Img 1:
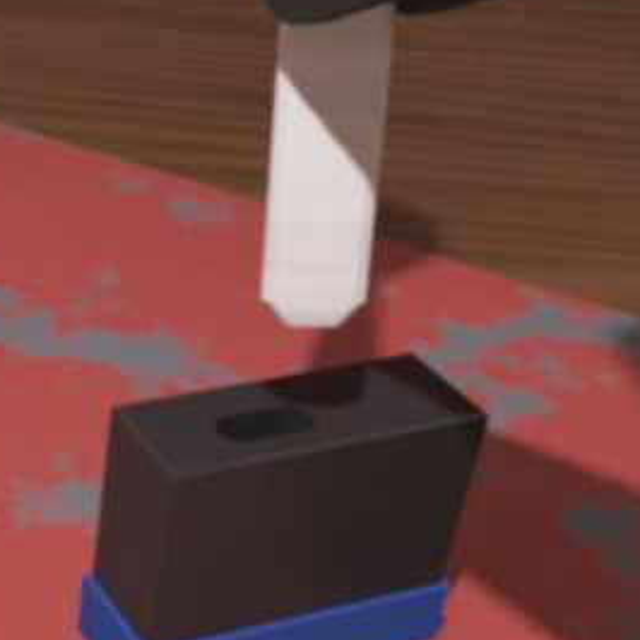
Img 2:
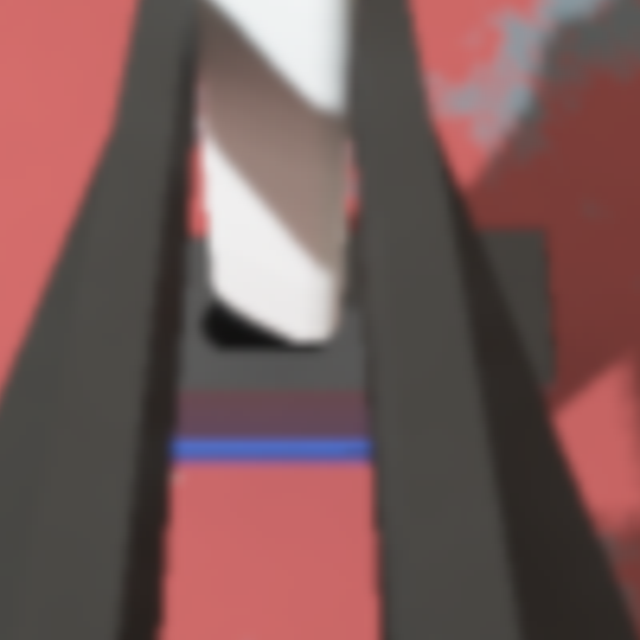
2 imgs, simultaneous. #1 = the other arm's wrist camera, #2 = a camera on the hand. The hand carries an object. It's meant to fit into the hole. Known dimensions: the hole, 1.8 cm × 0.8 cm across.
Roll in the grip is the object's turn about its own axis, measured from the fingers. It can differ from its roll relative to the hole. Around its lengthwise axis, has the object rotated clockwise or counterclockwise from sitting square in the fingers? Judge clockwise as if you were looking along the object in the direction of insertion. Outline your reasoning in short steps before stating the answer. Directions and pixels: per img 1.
Across its bottom, its midline runs from [280, 321] to [342, 323]
Square in the fingers, that would run from [284, 326] to [336, 318]
So it's rolled about 31° clockwise
Final answer: clockwise
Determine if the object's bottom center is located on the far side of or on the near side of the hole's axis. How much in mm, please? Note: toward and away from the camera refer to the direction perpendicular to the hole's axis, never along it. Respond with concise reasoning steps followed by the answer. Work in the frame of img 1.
Img 1: bottom at [310, 322], hole at [264, 423]
Img 2: bottom at [276, 313], hole at [266, 324]
Let g be the gap along the axis, d the offset away from img 1's camera, and s the offset to the right in img 1
s ≈ 4.1 mm
In img 1 it looks 16.9 mm out along the axis: 0.86 g + 0.52 d = 16.9
In img 2 it looks 1.4 mm across the axis (right is positive): 0.66 d + 0.75 s = 1.4
Solving: g = 21.2 mm, d = -2.5 mm
Final answer: 2.5 mm to the near side
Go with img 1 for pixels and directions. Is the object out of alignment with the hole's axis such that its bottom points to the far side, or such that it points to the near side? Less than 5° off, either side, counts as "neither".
near side
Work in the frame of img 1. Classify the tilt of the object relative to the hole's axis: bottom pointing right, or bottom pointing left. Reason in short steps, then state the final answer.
Bottom at [310, 322]
30 mm back along its center line: [327, 129]
If it were straight, that would be at [347, 140]
The difference has a component of 21.4 px left
At about 6.94 px/mm, that's 21.4 / 6.94 = 3.1 mm
Its tail end leans asin(3.1 / 30) = 6° that way, so its bottom points right
Final answer: right
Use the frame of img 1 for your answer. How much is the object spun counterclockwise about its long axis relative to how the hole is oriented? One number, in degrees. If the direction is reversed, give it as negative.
-31
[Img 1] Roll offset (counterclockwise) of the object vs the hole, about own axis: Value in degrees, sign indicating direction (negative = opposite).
-31
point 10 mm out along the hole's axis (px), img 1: [274, 372]
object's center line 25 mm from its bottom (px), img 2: [275, 208]
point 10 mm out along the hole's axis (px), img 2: [264, 304]
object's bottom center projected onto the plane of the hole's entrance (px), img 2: [279, 356]
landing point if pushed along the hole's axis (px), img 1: [288, 435]
